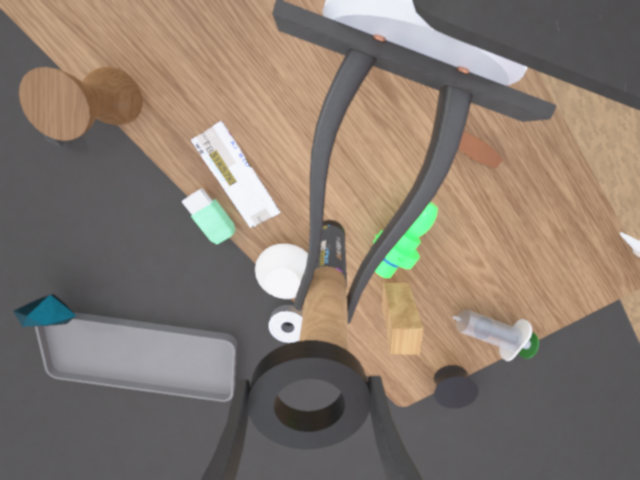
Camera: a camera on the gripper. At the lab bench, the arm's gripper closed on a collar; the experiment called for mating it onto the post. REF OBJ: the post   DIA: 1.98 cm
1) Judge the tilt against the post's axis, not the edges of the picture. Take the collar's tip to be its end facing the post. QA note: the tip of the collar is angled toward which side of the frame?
Left
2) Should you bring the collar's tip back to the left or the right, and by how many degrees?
The right, 5°
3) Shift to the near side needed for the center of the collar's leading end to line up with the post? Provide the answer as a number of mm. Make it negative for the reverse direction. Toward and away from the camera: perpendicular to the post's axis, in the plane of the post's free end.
0.6
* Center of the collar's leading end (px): (309, 386)
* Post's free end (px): (322, 355)
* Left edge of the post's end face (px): (296, 353)
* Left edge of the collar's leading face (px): (251, 385)
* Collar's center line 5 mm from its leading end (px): (309, 397)
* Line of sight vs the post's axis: 40 degrees
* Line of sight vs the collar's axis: 45 degrees
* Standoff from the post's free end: 15.4 mm
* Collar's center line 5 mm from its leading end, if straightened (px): (308, 397)
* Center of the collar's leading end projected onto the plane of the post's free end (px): (312, 355)
